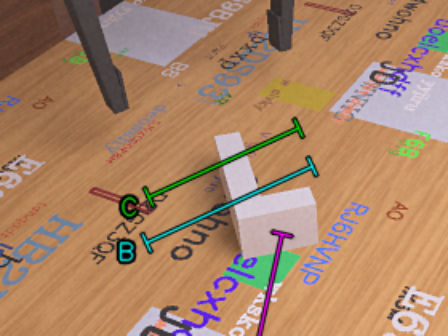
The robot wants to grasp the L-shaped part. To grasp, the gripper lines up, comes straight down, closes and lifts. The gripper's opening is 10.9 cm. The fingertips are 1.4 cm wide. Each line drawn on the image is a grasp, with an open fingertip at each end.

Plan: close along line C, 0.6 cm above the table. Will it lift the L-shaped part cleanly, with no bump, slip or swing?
No
